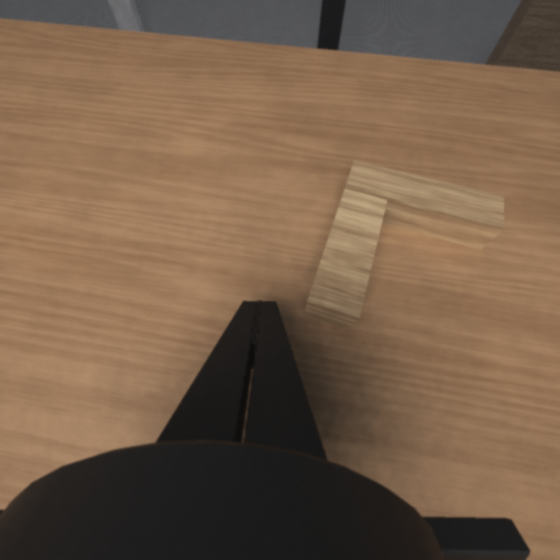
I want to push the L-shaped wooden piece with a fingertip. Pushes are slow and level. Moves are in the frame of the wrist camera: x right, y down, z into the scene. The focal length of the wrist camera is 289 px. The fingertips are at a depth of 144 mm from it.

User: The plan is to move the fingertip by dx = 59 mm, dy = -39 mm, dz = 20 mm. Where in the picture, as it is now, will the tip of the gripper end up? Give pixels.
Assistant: (365, 238)

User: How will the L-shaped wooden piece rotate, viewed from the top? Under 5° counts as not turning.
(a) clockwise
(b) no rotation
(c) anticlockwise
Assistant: c

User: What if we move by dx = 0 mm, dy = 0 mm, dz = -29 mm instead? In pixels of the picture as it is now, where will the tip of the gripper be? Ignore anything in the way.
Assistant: (255, 318)

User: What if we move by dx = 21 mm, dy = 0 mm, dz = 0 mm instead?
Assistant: (301, 310)

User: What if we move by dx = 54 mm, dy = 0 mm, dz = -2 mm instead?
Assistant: (370, 311)
